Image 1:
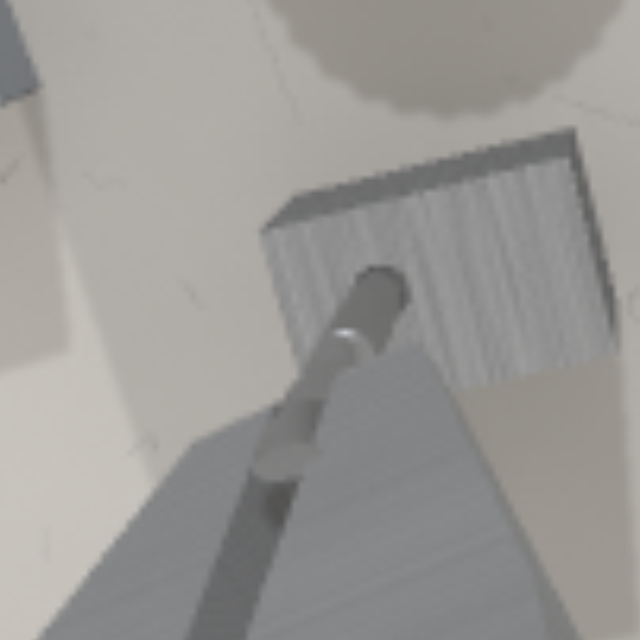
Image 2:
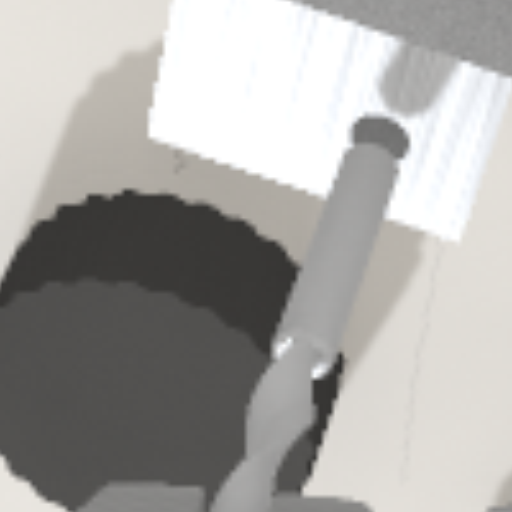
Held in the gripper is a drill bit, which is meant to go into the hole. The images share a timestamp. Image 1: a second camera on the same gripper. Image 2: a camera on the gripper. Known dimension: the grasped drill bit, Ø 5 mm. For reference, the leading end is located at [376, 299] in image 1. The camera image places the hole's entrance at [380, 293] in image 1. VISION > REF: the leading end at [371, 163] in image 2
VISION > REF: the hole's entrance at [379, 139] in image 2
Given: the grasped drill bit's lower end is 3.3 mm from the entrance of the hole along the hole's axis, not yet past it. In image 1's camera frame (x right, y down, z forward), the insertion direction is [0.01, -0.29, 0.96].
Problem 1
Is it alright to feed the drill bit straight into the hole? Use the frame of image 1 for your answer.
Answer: Yes. It's lined up and straight, so slide it straight in.
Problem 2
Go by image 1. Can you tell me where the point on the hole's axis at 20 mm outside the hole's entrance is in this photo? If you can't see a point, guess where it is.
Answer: [355, 339]
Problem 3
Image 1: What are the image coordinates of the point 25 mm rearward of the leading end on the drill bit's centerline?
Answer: [343, 360]
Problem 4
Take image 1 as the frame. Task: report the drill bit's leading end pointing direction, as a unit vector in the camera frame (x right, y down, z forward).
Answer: [0.01, -0.29, 0.96]
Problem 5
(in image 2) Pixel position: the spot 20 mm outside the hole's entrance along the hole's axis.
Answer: [327, 287]
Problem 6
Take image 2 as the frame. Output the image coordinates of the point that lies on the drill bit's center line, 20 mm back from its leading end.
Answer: [316, 315]
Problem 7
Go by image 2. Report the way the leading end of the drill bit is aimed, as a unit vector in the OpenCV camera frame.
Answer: [0.17, -0.74, 0.65]
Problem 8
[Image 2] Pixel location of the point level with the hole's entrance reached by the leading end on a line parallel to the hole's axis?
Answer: [379, 140]
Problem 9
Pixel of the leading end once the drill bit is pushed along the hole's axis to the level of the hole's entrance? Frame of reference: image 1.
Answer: [380, 292]
